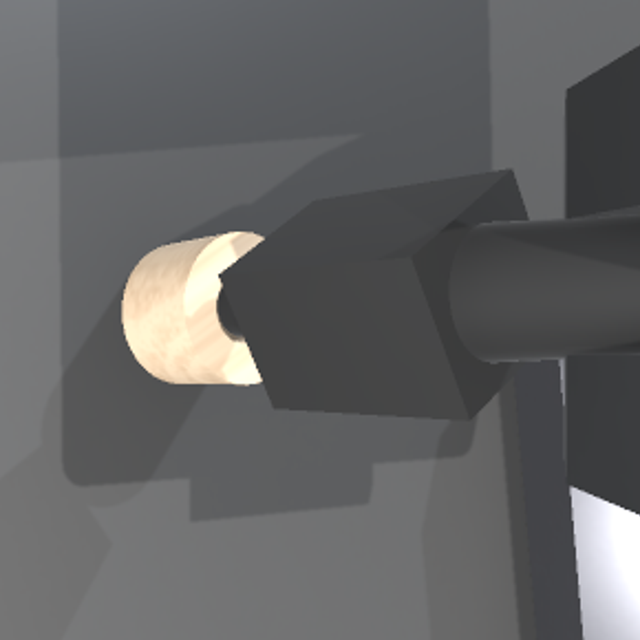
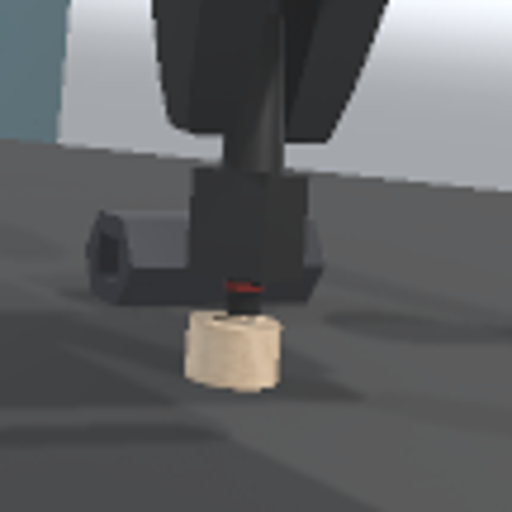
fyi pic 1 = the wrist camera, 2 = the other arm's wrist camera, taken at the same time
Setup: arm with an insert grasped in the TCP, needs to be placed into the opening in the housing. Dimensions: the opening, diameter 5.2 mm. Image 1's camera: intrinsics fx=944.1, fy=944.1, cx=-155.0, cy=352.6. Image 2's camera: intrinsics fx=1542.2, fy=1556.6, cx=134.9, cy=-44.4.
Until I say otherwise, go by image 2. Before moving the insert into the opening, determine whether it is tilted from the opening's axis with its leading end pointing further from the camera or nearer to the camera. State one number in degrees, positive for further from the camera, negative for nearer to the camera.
-5
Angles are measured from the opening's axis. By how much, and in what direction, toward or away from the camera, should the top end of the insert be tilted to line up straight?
5° toward the camera
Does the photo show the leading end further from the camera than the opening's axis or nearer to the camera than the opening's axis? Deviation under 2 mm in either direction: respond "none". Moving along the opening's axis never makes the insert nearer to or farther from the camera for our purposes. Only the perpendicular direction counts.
none
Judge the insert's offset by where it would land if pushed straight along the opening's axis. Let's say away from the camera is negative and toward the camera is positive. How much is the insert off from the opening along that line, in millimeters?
+1.5 mm
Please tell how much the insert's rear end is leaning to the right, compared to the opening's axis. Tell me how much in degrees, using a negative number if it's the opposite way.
-1
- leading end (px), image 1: (238, 306)
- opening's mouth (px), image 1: (245, 308)
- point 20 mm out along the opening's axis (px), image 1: (511, 284)
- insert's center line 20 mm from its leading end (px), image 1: (529, 290)
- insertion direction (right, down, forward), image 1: [-0.37, 0.02, 0.93]
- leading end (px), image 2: (242, 314)
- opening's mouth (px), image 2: (235, 320)
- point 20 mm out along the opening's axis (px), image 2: (249, 162)
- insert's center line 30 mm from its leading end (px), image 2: (257, 76)
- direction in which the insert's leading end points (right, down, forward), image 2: [-0.08, 0.99, -0.12]
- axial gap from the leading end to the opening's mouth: 1.1 mm
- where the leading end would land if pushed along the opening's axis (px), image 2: (241, 323)
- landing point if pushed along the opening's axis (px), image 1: (227, 307)
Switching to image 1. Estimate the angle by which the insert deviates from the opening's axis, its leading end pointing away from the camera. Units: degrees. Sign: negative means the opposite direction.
-5
